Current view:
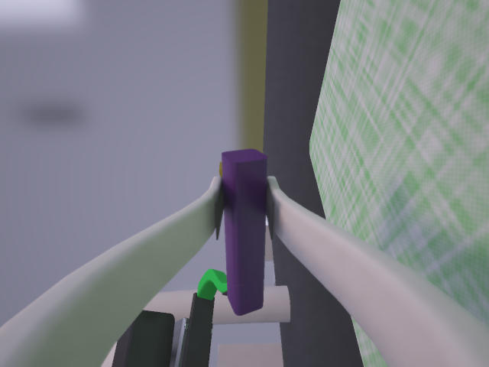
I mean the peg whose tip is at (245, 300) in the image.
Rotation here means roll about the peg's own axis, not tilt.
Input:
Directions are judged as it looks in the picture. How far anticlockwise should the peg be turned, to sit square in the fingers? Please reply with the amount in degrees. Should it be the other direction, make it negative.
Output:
-22

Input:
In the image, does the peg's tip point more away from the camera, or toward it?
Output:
Away

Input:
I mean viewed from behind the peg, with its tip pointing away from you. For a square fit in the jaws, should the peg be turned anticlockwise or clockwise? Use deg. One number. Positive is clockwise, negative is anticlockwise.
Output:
22

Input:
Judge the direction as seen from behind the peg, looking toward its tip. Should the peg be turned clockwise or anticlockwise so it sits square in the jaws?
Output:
Clockwise
